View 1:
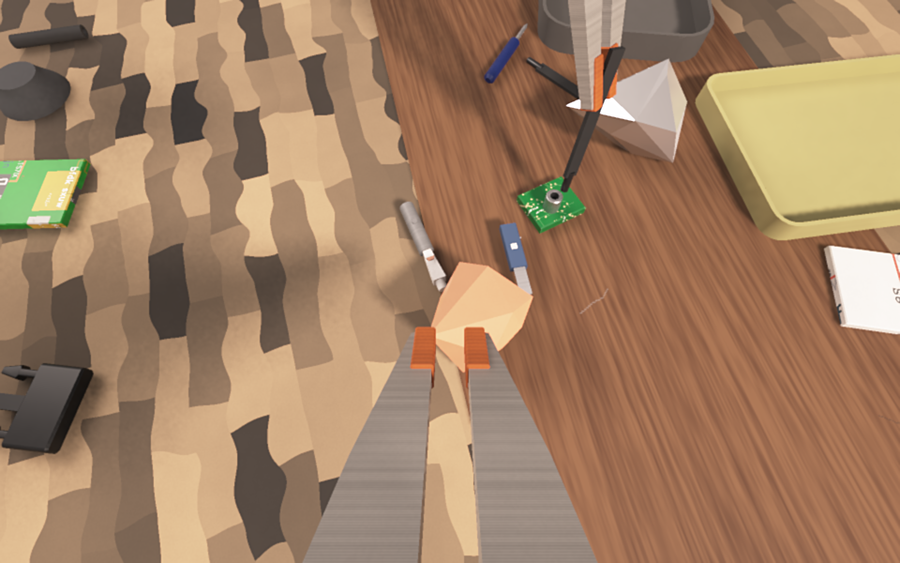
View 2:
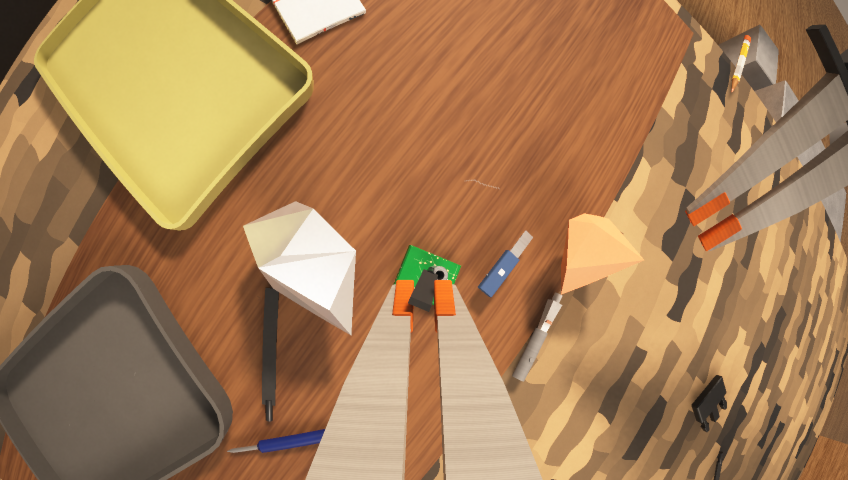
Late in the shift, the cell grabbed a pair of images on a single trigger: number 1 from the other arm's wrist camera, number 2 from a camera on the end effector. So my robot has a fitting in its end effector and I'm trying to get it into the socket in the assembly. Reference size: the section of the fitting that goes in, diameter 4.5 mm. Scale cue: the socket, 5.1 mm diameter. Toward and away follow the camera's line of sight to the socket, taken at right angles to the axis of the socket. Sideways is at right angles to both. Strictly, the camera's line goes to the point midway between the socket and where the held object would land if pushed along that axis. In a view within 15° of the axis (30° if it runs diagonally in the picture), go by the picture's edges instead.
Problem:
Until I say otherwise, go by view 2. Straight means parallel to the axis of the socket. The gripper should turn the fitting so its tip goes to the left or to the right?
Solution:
So the tip goes to the left.
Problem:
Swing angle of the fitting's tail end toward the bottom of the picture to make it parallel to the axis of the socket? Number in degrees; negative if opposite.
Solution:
-5
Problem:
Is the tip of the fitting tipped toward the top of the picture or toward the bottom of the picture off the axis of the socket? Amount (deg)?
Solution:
up, 5°
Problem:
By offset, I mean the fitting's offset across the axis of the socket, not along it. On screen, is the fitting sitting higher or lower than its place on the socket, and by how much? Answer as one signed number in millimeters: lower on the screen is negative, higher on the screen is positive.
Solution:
+2.2 mm
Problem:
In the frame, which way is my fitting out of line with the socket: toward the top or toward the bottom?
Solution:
top
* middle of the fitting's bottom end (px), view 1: (563, 190)
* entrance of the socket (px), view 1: (554, 195)
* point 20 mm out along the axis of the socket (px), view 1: (562, 173)
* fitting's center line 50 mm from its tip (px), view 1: (595, 107)
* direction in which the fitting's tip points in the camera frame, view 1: [-0.11, 0.64, 0.76]
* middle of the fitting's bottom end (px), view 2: (430, 271)
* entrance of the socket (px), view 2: (439, 275)
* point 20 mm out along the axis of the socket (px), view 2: (449, 277)
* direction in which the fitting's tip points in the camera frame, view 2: [0.06, -0.06, 1.00]
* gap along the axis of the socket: 0.20 cm
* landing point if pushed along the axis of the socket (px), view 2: (430, 271)
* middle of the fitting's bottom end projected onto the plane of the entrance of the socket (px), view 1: (563, 192)
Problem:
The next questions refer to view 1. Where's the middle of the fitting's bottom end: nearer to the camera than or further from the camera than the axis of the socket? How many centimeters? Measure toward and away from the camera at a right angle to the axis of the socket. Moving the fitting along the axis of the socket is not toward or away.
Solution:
further, 0.42 cm
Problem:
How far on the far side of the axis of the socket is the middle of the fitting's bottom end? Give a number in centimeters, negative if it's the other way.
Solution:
0.42
